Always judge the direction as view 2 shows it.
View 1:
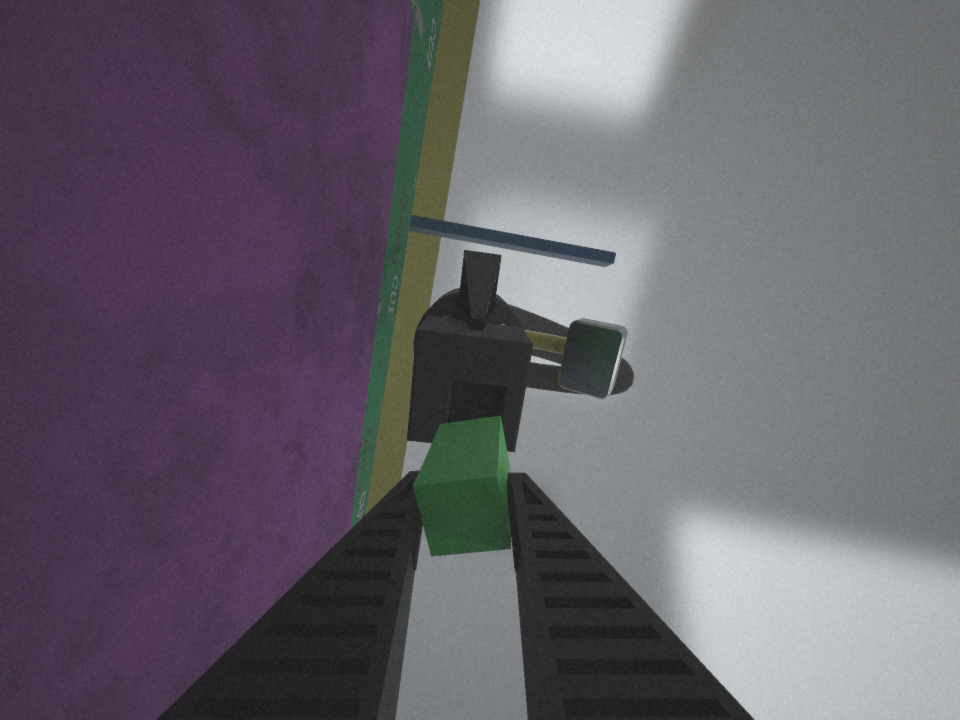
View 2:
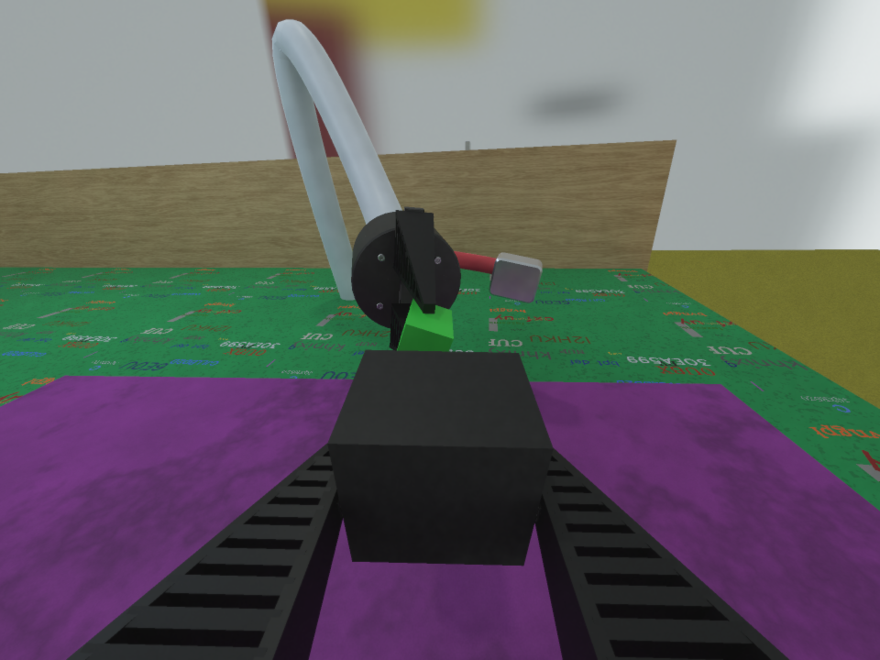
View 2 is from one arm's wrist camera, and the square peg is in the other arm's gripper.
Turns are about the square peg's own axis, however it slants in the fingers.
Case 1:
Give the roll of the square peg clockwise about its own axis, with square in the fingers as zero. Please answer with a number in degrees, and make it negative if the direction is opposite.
12.2
